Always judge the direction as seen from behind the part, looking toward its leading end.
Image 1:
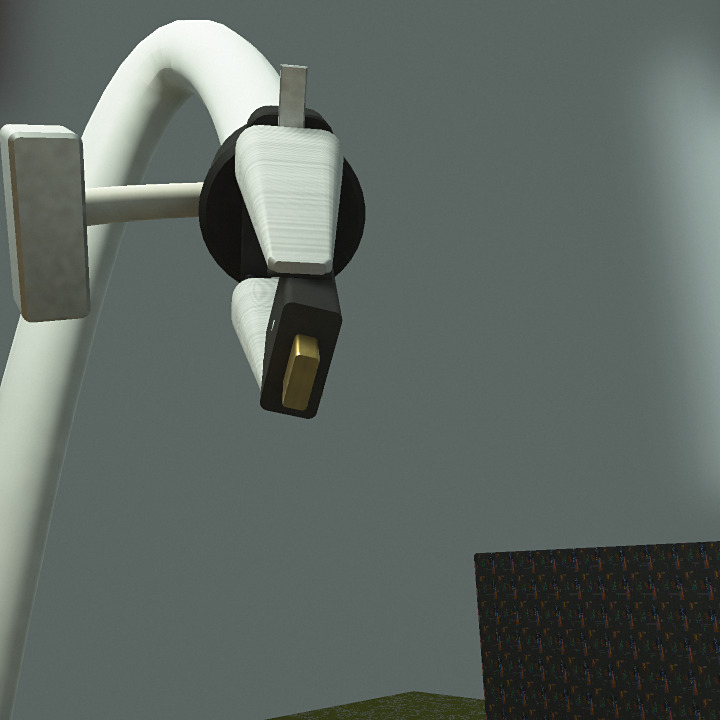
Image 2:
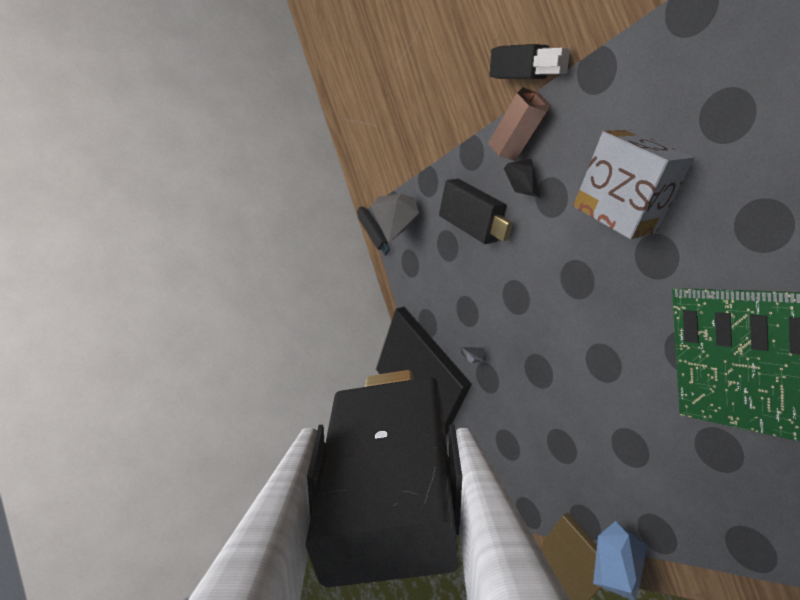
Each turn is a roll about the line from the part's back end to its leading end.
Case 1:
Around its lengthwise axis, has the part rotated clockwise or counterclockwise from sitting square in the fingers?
counterclockwise

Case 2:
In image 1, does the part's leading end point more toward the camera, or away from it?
toward
